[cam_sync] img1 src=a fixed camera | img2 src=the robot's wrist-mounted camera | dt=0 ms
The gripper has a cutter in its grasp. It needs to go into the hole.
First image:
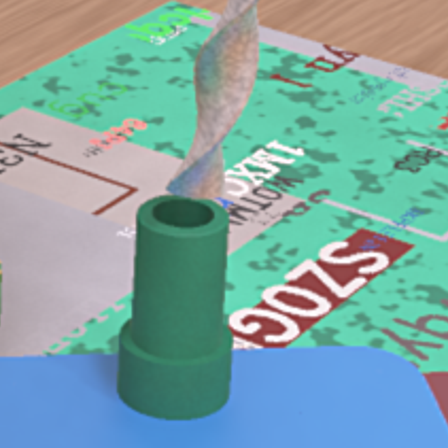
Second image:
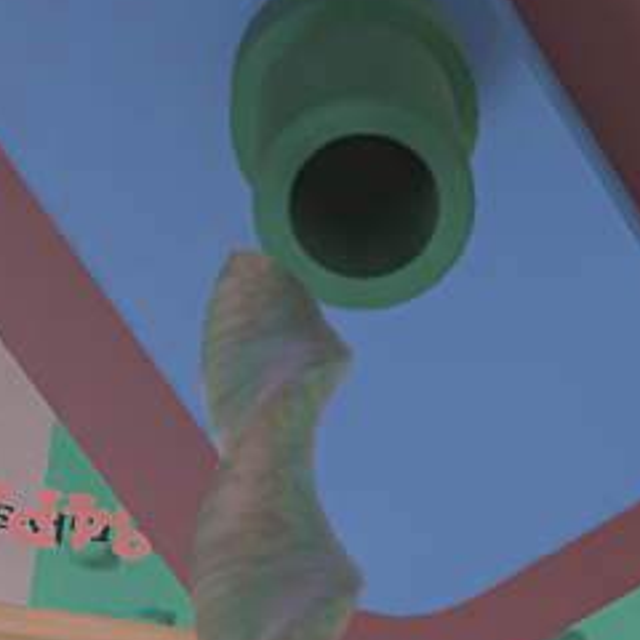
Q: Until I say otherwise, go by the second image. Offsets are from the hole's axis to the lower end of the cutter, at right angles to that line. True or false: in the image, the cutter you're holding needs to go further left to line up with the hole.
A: False

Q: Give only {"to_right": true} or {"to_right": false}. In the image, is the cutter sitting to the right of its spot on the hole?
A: {"to_right": false}

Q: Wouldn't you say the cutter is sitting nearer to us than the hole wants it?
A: No

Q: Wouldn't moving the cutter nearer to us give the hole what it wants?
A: Yes

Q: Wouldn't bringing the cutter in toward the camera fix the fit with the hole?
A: Yes

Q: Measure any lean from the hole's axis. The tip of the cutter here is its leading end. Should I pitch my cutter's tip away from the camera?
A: Yes.

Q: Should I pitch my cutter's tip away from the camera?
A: Yes.
